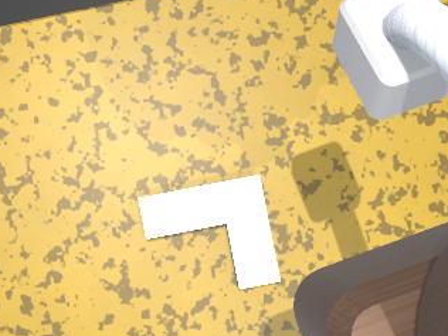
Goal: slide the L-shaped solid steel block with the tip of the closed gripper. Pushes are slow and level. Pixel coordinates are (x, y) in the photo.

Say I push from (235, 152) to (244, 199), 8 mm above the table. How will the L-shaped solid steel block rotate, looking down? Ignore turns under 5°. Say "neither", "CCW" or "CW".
CW
